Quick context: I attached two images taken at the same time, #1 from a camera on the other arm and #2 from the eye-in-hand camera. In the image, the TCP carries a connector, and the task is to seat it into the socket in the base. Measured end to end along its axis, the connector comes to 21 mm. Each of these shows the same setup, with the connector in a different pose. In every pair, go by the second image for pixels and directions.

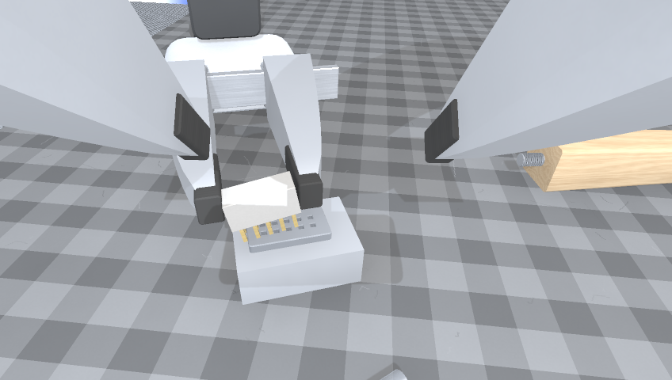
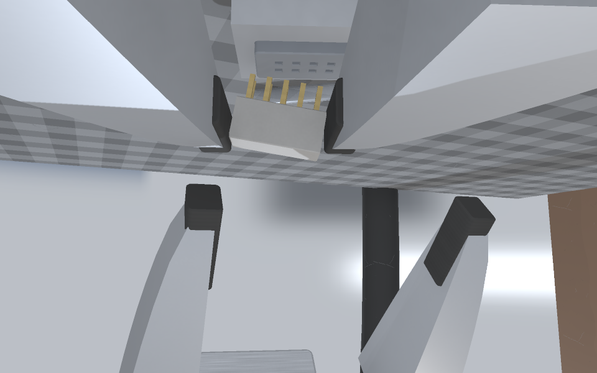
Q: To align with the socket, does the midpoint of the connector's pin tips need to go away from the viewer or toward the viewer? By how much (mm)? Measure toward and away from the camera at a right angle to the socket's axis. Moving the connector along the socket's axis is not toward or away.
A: 4.3 mm toward
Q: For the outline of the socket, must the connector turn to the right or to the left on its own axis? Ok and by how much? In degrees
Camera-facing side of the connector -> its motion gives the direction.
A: 0.0°
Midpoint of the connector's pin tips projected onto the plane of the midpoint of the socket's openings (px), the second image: (286, 73)
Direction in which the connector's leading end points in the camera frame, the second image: [0.17, -0.97, 0.17]
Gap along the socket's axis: 3.5 mm

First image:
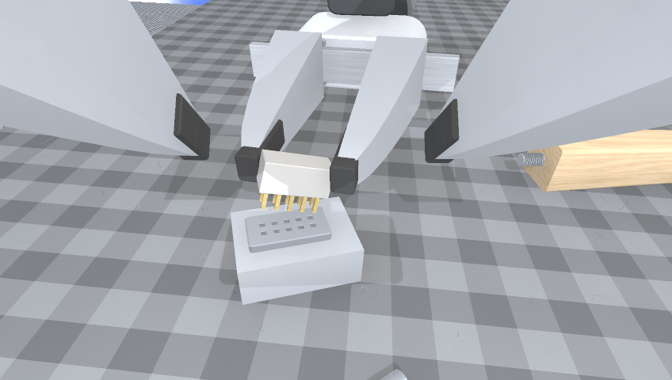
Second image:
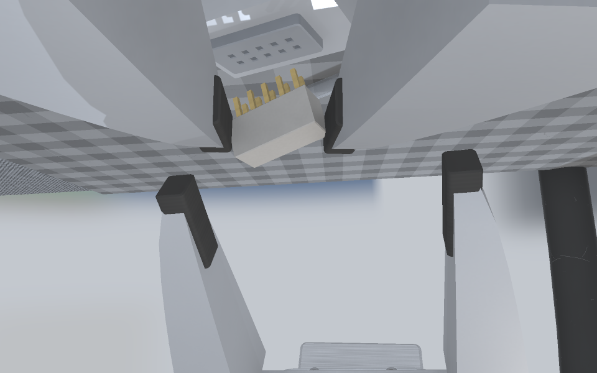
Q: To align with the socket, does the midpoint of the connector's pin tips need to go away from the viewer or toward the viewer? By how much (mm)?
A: 1.6 mm toward
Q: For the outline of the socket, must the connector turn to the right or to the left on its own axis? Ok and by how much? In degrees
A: 1.6° left
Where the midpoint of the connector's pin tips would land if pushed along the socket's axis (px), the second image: (266, 54)
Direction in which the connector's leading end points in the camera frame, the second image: [-0.23, -0.90, 0.37]
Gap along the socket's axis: 11.2 mm
